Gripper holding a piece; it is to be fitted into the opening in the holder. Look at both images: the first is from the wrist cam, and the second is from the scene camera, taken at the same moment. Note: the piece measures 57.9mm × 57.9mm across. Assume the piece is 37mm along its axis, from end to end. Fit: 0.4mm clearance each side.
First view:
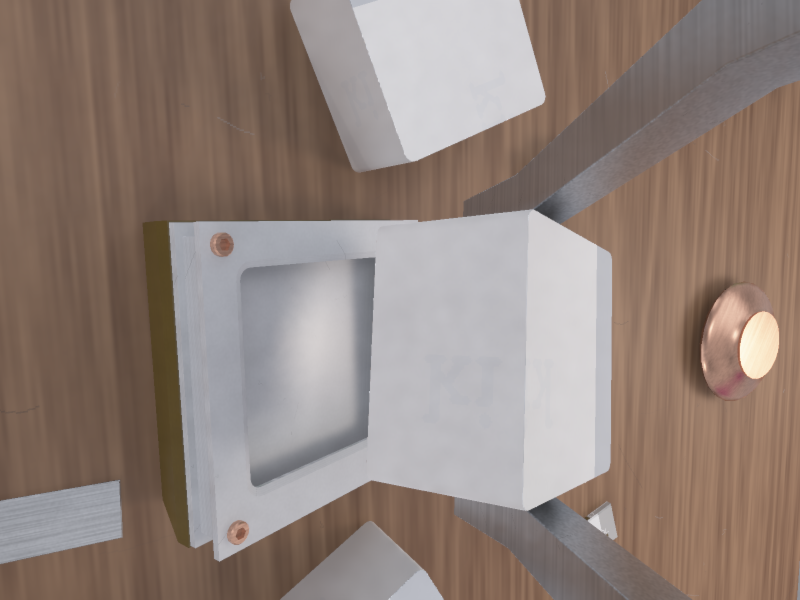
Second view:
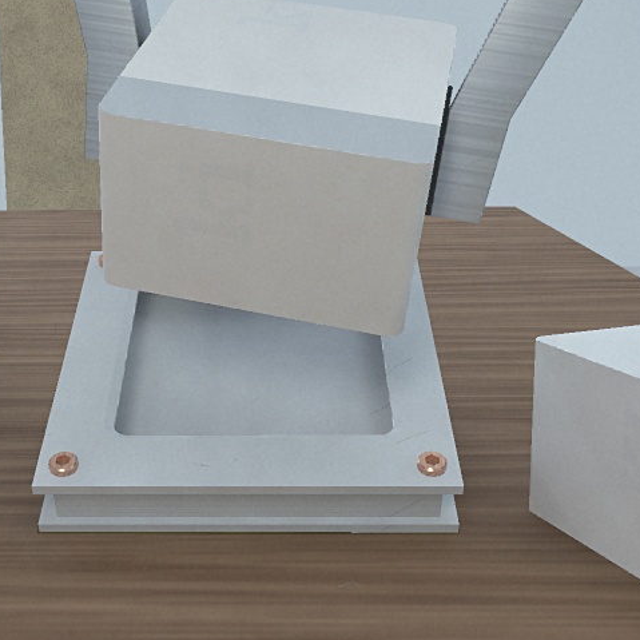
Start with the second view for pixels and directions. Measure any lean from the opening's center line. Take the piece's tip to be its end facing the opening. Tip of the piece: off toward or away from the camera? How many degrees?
Away, 3°
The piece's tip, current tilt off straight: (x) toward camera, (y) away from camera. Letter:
y
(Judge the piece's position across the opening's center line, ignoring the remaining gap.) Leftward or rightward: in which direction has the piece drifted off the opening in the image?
Rightward
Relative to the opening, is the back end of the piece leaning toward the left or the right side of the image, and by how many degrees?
Toward the right side, 4 degrees
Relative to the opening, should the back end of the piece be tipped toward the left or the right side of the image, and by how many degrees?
Toward the left side, 4 degrees
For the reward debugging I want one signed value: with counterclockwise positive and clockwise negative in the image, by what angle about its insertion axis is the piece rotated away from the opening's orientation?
-12°
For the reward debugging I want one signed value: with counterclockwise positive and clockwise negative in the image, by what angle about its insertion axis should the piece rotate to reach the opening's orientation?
12°
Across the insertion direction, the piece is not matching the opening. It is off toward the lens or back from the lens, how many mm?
Toward the lens, 5.7 mm.
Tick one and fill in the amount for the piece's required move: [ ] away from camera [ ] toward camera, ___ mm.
Away from camera, 5.7 mm
